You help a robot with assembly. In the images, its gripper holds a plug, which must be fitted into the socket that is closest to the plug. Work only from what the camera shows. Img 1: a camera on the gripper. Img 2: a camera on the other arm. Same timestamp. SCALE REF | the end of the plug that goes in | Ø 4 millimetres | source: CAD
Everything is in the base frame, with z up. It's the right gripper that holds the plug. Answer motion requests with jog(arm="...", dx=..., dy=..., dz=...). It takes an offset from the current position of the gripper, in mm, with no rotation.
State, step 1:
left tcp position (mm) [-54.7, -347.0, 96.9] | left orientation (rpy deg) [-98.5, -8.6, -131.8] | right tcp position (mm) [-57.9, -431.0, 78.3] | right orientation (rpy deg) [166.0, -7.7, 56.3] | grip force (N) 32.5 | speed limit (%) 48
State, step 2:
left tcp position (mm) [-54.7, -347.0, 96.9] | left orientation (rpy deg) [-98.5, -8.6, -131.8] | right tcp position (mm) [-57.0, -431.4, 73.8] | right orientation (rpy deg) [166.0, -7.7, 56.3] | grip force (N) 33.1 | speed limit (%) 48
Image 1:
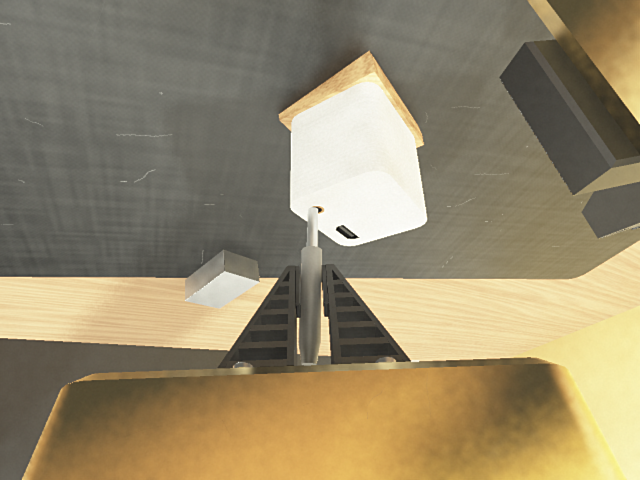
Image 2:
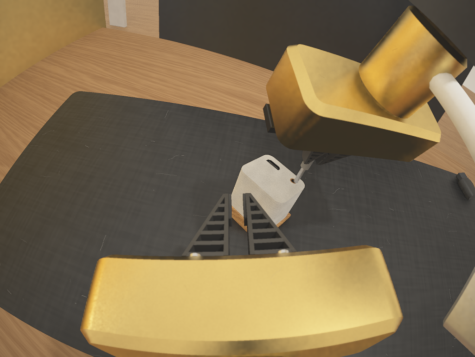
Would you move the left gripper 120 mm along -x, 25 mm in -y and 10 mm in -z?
jog(arm="left", dx=-120.0, dy=-25.0, dz=-10.0)
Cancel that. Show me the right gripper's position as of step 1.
[-57.9, -431.0, 78.3]
